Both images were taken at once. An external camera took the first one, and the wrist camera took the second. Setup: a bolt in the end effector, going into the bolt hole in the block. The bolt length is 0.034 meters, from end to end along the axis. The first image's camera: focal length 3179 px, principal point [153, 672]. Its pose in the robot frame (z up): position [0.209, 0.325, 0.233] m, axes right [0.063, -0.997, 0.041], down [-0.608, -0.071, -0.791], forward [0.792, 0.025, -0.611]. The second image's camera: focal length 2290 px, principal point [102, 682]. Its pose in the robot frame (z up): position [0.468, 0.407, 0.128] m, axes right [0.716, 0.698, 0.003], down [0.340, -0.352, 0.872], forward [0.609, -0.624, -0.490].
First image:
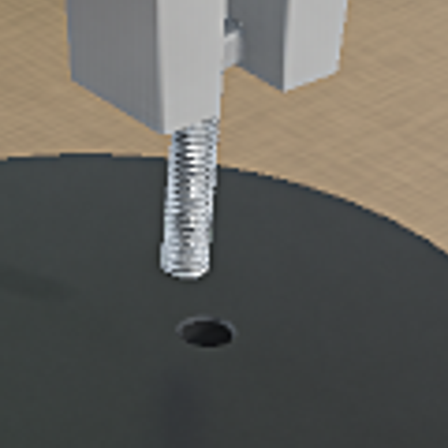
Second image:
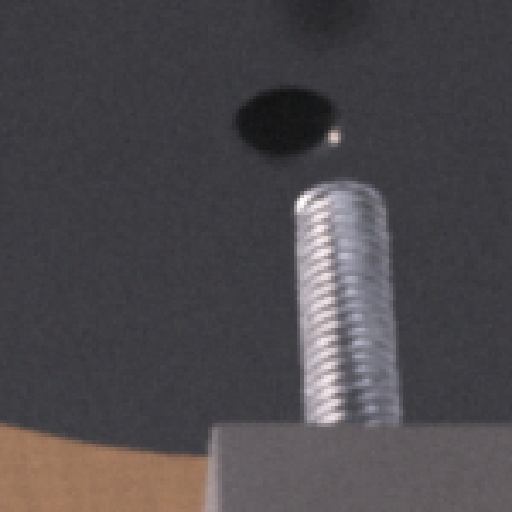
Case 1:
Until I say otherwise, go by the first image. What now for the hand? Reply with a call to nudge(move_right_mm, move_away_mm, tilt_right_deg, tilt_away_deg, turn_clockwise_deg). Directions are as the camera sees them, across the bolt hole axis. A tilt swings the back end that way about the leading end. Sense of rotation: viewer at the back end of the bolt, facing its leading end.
nudge(3.3, -1.1, -1, -1, 0)
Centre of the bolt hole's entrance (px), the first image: [206, 331]
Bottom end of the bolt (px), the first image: [184, 267]
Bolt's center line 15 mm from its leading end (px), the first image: [192, 161]
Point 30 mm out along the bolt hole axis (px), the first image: [219, 121]
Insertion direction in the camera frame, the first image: [-0.04, 0.79, 0.61]
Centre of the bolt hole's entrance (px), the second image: [286, 127]
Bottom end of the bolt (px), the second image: [339, 207]
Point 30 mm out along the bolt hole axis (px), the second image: [307, 491]
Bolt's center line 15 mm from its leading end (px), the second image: [351, 395]
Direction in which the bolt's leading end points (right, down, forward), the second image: [0.00, -0.88, 0.47]
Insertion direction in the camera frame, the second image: [0.00, -0.87, 0.49]
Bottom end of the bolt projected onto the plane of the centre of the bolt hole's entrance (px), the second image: [333, 110]
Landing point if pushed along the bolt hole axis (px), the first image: [181, 325]
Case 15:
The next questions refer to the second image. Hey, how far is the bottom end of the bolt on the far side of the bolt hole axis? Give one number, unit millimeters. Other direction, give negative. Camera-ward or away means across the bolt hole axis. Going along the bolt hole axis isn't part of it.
-1.3
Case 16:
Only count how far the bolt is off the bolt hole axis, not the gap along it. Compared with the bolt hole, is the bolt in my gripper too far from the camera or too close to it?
It's too close to the camera.
